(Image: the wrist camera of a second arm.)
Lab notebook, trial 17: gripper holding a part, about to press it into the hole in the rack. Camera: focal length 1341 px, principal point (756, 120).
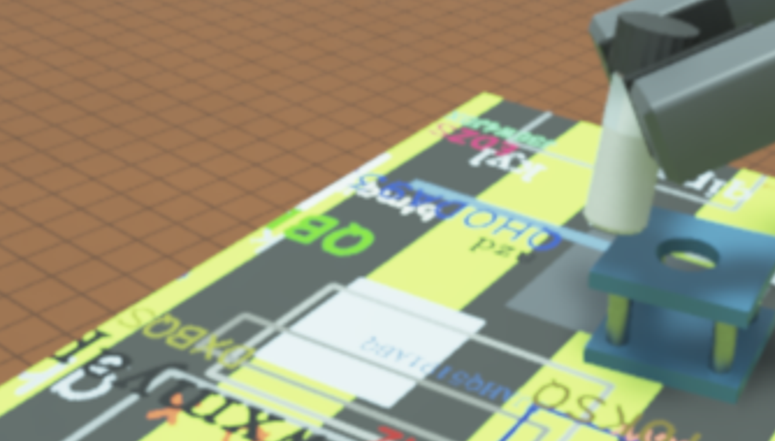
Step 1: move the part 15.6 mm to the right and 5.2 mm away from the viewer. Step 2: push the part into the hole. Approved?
Not yet. Tilt the part's tail end 7° to the left and 9° toward the viewer, pivoting on its tip. Then make that move, and slide it straight in.
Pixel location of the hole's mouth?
(687, 254)
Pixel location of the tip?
(614, 222)
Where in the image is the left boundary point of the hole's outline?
(655, 251)
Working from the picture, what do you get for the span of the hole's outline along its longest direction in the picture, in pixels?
65
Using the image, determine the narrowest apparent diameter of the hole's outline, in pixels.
33
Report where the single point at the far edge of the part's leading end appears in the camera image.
(615, 212)
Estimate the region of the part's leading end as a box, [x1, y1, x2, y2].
[585, 210, 642, 234]
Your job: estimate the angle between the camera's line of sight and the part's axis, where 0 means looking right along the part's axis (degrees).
69
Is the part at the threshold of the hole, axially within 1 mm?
No
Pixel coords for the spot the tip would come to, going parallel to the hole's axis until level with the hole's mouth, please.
(611, 260)
